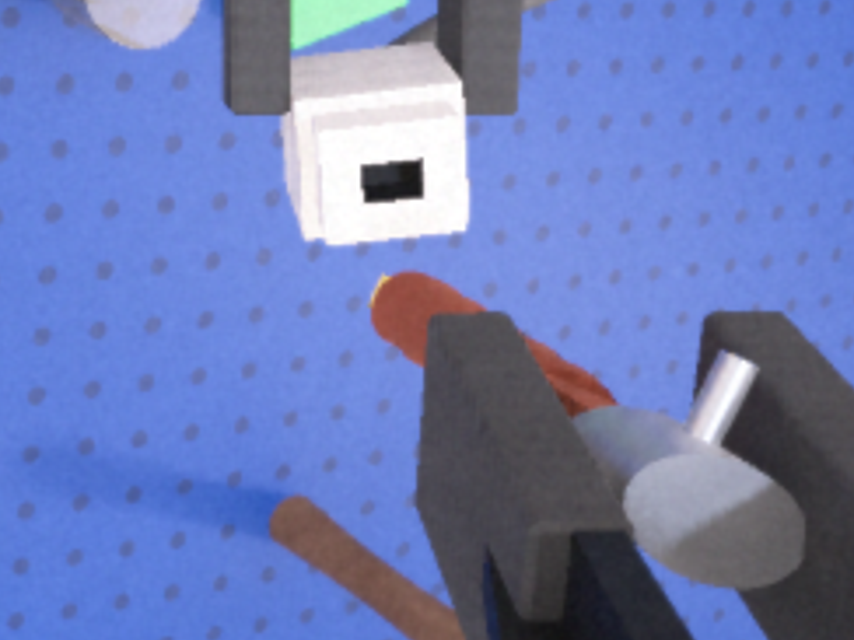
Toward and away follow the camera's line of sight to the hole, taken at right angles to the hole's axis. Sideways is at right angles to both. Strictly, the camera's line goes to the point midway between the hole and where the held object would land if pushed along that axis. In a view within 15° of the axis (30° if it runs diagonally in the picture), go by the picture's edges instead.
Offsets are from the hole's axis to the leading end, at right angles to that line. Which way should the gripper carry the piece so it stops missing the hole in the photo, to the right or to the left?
It should carry it to the right.
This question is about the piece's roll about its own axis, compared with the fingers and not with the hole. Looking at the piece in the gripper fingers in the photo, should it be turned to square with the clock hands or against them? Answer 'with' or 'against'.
against
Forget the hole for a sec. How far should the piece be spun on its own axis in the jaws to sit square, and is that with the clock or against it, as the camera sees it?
24 degrees against the clock
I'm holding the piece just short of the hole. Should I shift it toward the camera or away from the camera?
I should shift it toward the camera.
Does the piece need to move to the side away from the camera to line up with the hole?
No
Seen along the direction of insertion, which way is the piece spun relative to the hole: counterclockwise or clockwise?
It's spun clockwise.
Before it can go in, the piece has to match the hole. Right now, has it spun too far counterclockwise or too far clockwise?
clockwise
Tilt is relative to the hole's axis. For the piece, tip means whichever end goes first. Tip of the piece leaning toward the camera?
No
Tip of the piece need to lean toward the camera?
Yes
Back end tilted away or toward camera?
toward
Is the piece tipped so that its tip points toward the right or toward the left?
Its tip points toward the left.
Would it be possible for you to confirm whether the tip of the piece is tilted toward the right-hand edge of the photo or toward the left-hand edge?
It is tilted toward the left-hand edge.
